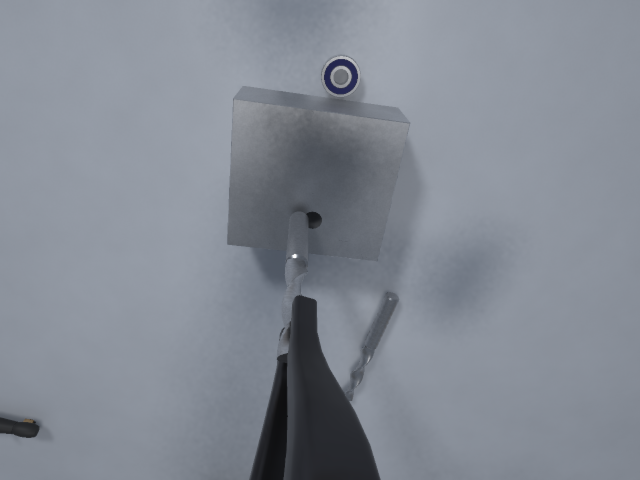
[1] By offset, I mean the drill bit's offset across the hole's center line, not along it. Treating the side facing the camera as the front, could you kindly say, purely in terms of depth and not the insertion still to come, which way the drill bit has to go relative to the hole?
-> Toward the back
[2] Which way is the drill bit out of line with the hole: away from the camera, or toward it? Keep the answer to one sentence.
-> It is out of line toward the camera.
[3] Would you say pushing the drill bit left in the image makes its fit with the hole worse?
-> Yes
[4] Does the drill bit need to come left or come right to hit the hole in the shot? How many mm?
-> Right, 7.2 mm
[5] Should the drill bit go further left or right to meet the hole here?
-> right
